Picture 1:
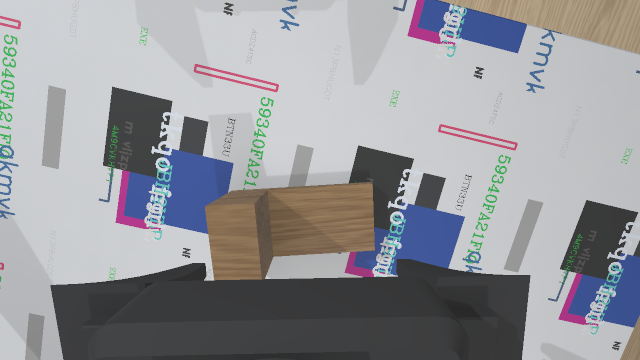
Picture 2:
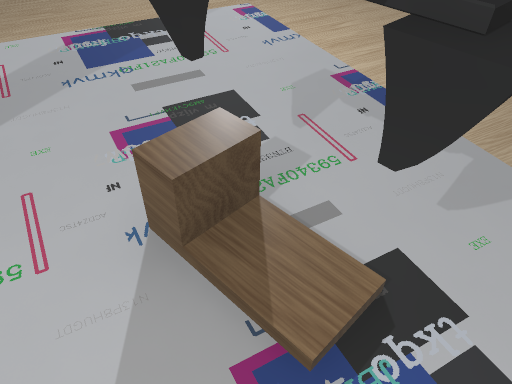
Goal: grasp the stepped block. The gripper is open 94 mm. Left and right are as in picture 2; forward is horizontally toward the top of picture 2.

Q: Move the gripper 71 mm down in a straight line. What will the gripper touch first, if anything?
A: The stepped block
